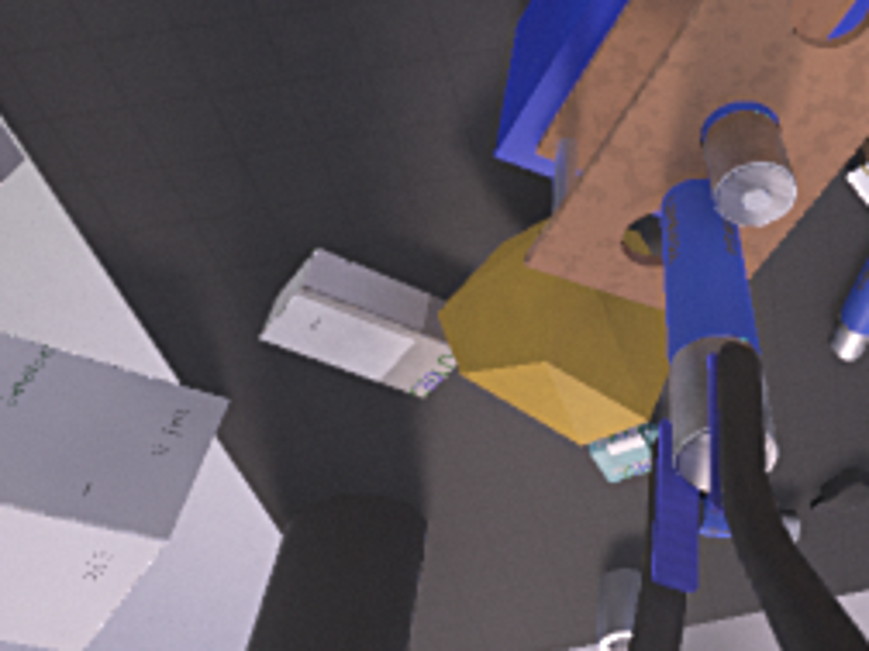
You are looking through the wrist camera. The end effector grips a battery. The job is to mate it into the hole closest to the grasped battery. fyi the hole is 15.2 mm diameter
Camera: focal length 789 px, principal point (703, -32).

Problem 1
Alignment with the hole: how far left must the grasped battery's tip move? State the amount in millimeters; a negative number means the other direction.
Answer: 8.1

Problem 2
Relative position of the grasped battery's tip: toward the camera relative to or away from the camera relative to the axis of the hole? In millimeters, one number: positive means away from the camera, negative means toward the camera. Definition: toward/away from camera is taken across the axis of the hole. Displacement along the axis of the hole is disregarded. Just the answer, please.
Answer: -8.6

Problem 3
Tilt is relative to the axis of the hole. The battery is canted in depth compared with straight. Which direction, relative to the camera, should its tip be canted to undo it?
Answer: Toward the camera

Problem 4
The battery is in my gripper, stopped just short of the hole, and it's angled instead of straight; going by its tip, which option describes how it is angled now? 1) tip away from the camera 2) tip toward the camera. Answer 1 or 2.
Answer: 1

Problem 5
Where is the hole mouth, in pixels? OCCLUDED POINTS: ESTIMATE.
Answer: (659, 240)

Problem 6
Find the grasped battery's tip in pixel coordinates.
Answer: (697, 206)

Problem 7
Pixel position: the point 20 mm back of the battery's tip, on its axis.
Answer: (706, 287)

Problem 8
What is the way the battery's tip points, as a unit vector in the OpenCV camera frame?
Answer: [-0.09, -0.42, 0.90]

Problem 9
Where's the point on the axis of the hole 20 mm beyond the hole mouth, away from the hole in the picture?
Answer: (667, 326)

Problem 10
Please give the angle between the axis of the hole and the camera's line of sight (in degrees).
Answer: 47

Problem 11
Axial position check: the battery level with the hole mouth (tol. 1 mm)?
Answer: Yes

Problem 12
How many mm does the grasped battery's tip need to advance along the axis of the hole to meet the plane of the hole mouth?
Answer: 1.0 mm

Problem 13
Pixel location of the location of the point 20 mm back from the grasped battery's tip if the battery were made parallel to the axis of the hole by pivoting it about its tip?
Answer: (710, 290)

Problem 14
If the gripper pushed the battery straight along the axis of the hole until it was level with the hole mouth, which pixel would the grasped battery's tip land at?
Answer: (696, 202)

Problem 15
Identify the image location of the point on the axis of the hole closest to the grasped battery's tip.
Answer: (660, 244)
